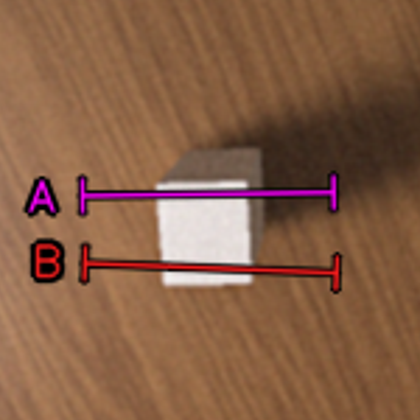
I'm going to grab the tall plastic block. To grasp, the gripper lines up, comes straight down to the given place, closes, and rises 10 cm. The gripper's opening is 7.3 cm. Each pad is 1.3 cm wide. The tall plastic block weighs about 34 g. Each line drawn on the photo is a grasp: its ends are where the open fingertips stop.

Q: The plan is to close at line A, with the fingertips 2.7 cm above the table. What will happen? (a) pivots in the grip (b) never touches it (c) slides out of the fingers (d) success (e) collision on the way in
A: d
